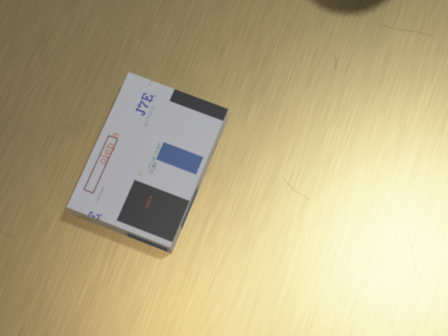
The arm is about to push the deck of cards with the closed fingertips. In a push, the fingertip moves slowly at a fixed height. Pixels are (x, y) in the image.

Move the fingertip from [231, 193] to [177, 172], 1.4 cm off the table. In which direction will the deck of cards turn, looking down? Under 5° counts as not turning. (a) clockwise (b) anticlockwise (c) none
c
